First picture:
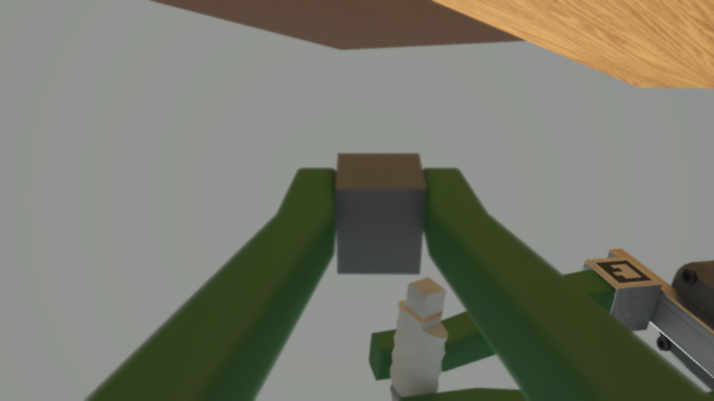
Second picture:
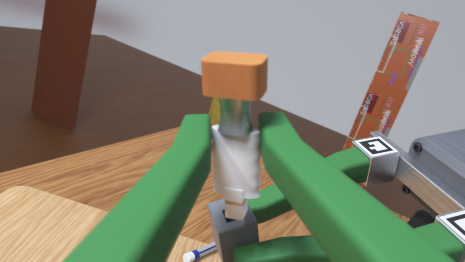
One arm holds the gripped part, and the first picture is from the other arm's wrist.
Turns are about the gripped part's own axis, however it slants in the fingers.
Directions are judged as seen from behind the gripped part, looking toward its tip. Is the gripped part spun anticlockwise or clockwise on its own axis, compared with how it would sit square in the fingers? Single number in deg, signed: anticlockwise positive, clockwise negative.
-20
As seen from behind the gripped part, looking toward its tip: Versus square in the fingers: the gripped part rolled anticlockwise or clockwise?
Clockwise
